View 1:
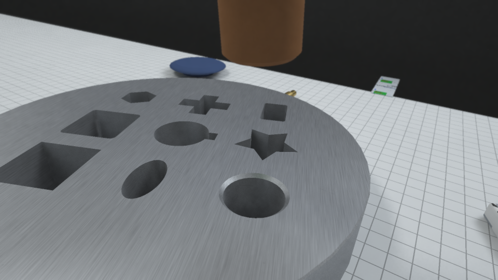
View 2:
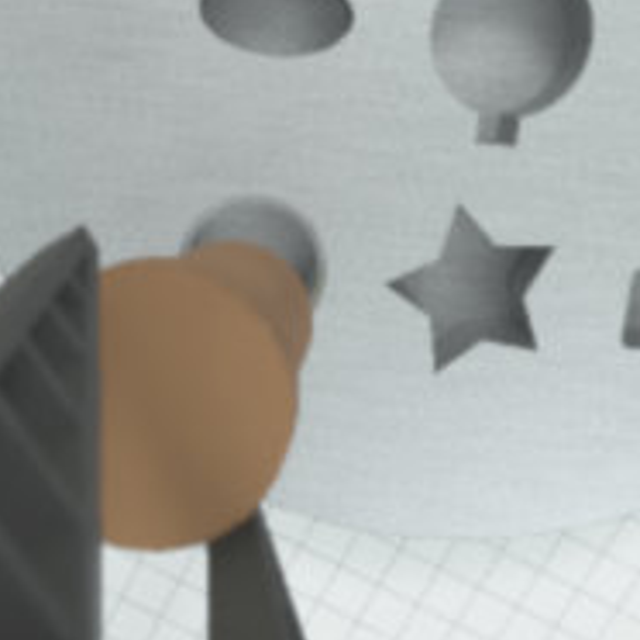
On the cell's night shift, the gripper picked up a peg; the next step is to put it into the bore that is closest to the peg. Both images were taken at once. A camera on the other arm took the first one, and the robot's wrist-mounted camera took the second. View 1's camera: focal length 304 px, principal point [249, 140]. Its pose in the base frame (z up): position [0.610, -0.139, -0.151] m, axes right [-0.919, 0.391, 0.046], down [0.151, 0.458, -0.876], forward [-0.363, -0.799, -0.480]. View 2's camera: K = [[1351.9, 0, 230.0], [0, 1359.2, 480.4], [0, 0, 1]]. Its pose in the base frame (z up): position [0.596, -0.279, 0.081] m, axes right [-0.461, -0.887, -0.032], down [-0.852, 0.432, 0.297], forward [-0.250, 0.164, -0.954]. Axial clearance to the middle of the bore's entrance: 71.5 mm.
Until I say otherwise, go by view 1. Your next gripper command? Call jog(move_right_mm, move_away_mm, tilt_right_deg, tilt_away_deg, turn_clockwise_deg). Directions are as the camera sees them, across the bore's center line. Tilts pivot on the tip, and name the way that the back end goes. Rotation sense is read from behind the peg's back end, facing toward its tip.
jog(0.9, 2.4, 4, 4, 0)
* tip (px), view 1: [261, 54]
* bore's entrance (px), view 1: [254, 193]
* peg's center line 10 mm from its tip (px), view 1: [261, 28]
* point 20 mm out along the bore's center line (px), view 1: [256, 160]
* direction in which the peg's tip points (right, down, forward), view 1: [0.03, 0.84, 0.54]
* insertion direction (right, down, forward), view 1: [-0.05, 0.88, 0.48]
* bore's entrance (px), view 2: [251, 271]
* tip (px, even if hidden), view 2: [232, 322]
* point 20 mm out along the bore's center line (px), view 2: [250, 284]
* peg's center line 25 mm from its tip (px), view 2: [217, 337]
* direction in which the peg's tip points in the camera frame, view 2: [0.11, -0.22, 0.97]
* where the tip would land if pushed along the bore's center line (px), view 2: [241, 267]
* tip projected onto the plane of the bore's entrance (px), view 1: [252, 195]
